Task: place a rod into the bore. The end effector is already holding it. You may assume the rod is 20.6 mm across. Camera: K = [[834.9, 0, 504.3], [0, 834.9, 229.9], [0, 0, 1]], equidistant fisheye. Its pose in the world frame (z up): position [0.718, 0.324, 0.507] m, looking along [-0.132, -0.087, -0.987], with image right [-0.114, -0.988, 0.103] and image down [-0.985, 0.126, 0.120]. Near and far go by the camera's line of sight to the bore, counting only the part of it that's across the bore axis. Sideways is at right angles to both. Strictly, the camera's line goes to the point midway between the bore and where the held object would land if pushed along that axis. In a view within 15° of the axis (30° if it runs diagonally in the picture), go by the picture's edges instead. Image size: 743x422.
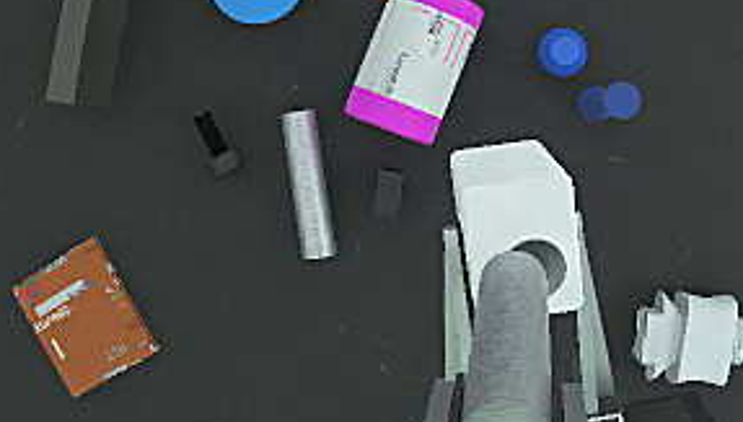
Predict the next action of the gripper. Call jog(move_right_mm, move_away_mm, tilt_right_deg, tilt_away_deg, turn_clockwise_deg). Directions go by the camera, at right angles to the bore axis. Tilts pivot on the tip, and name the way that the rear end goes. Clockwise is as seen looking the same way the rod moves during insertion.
jog(7.5, 4.1, 9, 0, 0)
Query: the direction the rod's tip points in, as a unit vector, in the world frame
[0.21, -0.15, -0.97]
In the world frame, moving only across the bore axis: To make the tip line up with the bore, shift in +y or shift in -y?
-y
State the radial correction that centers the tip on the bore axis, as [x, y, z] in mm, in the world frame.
[-1.8, -8.4, -0.3]
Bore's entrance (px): [534, 270]
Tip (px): [513, 281]
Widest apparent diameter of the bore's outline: 65 px
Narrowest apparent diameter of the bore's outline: 60 px
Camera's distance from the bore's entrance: 26.9 cm
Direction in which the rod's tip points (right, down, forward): [0.03, -0.34, 0.94]
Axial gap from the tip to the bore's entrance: 12.6 mm
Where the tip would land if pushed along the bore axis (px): [508, 268]
